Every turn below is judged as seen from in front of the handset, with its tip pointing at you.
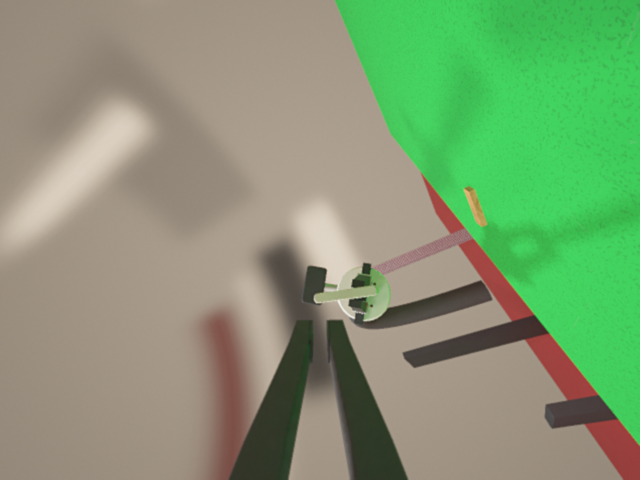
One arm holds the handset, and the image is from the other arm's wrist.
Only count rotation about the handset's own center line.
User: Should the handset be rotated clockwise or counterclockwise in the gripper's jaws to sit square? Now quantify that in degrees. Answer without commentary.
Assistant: 18 deg clockwise
